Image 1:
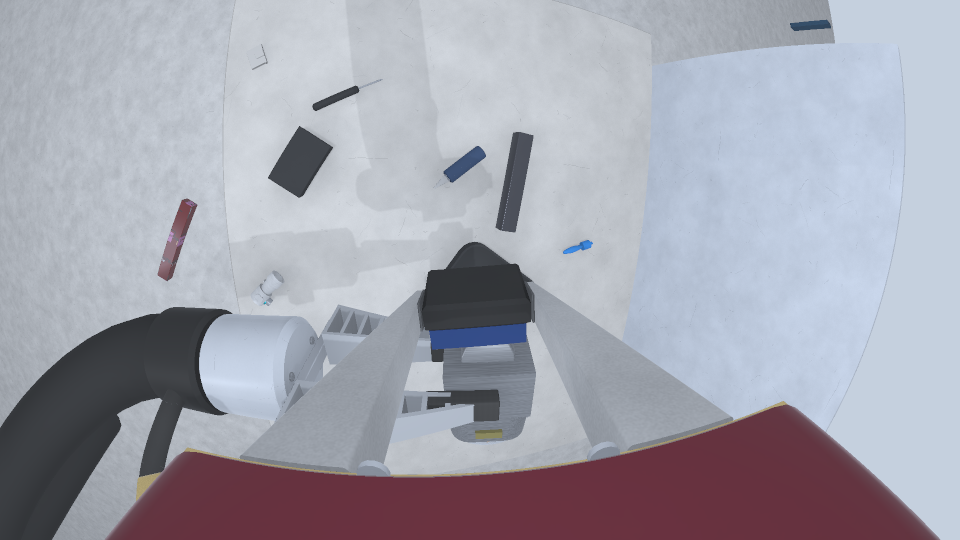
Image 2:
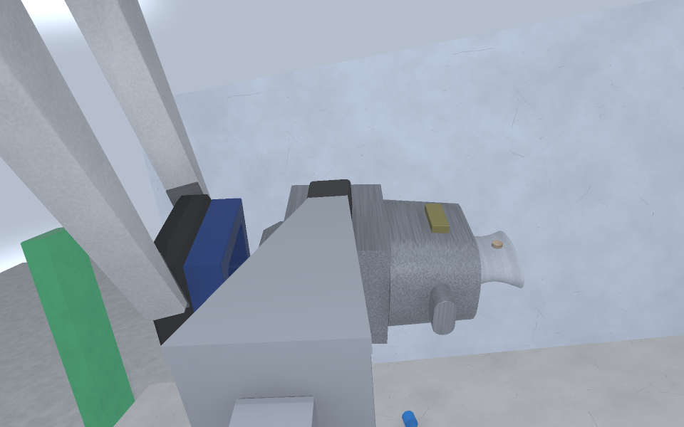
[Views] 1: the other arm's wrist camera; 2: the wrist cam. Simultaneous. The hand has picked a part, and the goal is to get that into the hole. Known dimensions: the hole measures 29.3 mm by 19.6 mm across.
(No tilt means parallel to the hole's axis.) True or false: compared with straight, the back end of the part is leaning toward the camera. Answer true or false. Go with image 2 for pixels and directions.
true
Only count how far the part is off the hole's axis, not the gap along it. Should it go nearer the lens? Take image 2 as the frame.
Yes
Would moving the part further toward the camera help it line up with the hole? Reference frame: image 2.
Yes
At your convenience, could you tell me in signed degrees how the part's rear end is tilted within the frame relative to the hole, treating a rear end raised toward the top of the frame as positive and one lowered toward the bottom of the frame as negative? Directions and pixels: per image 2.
-2°
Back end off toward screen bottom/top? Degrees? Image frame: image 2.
Toward screen bottom, 2°
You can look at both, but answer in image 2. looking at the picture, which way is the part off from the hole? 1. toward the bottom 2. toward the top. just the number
2
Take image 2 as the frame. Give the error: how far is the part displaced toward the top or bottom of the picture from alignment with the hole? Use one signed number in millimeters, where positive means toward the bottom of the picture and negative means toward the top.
-2.4 mm
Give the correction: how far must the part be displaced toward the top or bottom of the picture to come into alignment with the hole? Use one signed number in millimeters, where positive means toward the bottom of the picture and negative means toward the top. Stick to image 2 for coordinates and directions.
+2.4 mm
